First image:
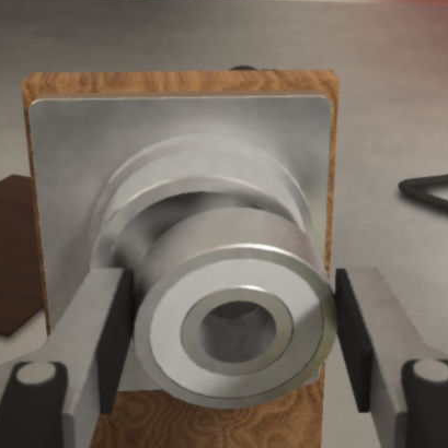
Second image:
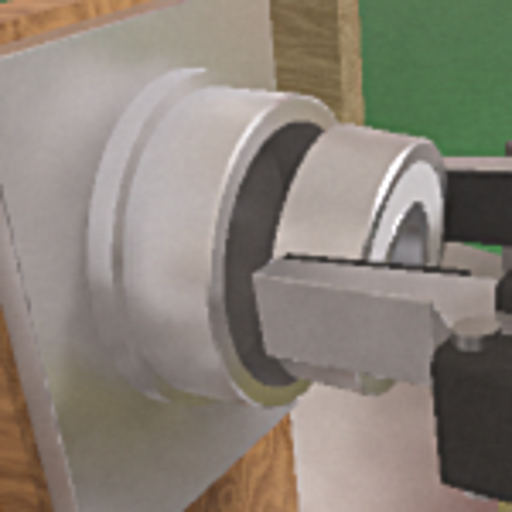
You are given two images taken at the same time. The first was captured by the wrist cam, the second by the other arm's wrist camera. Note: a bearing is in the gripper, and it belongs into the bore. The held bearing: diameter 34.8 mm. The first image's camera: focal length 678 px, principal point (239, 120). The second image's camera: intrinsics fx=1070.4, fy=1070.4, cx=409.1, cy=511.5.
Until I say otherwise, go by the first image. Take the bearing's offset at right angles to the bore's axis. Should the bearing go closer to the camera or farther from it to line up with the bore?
Closer
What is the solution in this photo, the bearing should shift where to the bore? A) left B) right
A
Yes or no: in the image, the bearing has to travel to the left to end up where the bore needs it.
Yes
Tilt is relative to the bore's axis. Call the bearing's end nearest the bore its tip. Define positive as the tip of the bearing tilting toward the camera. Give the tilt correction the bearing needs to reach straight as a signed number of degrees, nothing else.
-5.5
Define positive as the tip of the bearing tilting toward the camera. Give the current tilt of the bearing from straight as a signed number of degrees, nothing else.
5.5
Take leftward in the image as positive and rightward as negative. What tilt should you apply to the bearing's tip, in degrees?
-2.9°
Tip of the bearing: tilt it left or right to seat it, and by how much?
Right by 2.9°
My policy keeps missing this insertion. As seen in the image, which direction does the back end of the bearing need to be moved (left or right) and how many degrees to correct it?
Left, 2.9 degrees
